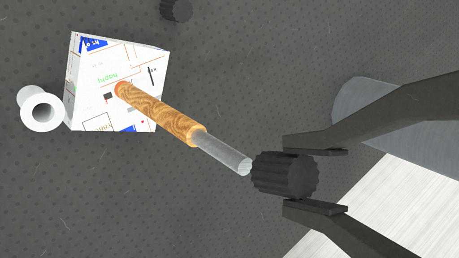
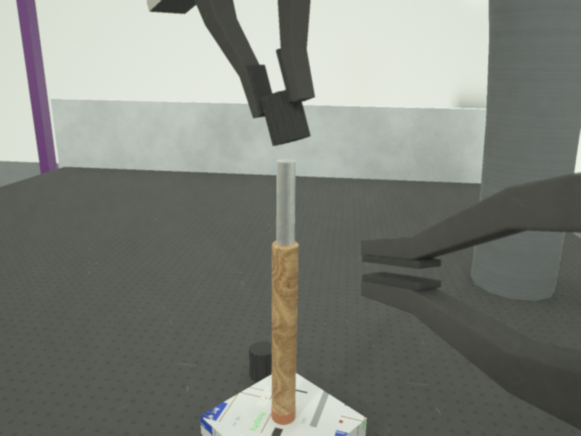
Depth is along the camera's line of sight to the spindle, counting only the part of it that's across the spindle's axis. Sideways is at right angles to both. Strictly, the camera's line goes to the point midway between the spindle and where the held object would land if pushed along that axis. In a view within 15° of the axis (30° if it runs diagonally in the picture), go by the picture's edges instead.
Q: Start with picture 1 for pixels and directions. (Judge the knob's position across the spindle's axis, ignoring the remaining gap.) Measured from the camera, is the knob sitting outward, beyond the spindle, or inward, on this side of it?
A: Outward

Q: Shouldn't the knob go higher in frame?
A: No

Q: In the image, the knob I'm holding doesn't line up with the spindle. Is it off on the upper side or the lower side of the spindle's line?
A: upper

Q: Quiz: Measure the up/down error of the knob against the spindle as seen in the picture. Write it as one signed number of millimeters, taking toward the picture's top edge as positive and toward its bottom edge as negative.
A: +2.8 mm

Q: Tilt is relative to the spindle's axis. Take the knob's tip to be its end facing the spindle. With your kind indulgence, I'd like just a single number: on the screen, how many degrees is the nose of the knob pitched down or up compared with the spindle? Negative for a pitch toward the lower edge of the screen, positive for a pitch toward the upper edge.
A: -15.6°

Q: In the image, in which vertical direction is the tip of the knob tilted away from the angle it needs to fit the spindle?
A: Down

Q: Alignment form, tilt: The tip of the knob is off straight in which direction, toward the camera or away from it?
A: The tip is off straight by 11.2° away from the camera.
